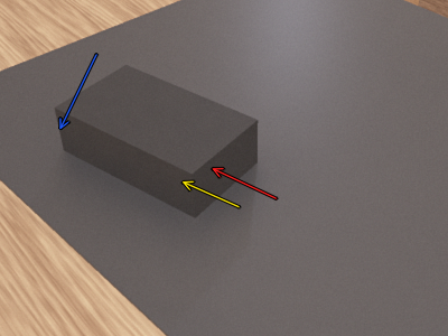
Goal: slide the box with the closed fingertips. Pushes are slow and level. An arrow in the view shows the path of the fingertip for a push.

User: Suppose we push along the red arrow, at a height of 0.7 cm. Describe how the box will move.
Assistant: It slides along with almost no turn.
